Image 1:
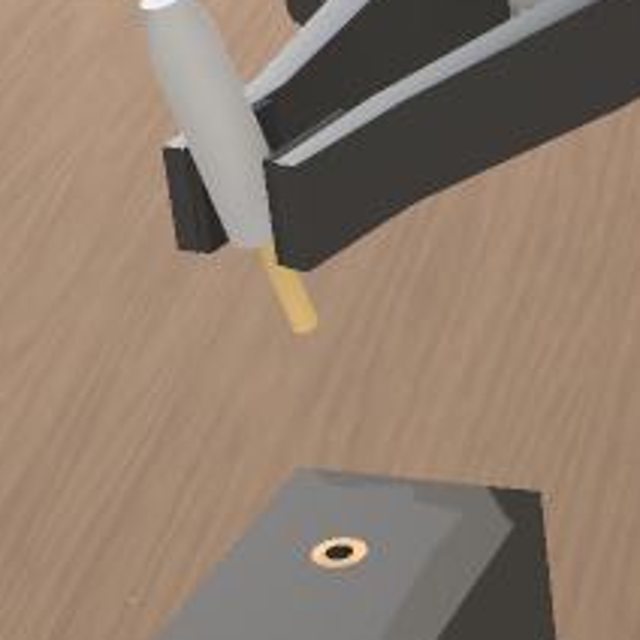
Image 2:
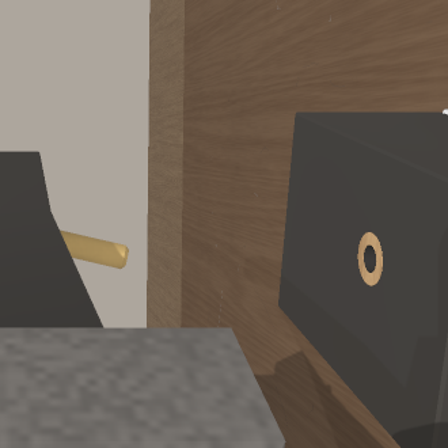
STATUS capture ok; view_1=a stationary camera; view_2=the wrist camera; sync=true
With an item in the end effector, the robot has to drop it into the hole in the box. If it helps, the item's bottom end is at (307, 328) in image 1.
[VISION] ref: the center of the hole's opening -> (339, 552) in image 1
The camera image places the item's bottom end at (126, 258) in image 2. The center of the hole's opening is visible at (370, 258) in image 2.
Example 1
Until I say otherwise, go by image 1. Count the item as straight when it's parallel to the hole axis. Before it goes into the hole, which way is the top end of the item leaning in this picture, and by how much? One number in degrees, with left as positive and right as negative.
14°
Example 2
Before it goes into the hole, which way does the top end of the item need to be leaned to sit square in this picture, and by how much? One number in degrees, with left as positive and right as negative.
-14°
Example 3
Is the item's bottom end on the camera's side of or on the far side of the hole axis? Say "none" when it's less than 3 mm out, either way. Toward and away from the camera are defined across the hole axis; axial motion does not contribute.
none
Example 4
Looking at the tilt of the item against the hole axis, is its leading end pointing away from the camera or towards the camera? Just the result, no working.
Away
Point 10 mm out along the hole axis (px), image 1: (331, 496)
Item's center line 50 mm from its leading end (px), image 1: (181, 40)
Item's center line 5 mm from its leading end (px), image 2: (96, 251)
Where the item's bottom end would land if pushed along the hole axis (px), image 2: (368, 259)
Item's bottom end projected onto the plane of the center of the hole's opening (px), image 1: (339, 554)
